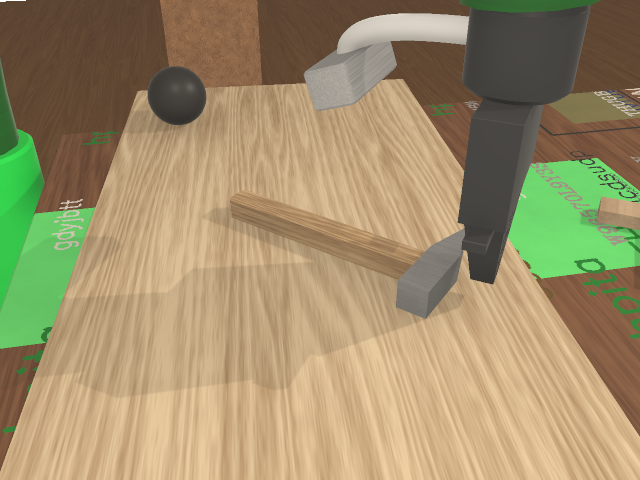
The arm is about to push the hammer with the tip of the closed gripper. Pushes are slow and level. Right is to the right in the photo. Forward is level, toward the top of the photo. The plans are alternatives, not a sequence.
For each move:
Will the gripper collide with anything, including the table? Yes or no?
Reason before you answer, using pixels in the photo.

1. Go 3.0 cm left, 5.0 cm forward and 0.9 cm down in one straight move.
Path of the gripper's tip: (483, 275) to (423, 244)
Height above the table: 1.6 cm to 0.6 cm
After 1.3 cm, a finger hits the hammer at (459, 255).
Answer: Yes

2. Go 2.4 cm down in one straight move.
Path of the gripper's tip: (483, 275) to (478, 306)
Height above the table: 1.6 cm to -0.9 cm
After 1.6 cm, a finger hits the table at (470, 292).
Answer: Yes

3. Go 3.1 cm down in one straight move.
Path of the gripper's tip: (483, 275) to (477, 314)
Height above the table: 1.6 cm to -1.6 cm
After 1.6 cm, a finger hits the table at (470, 293).
Answer: Yes
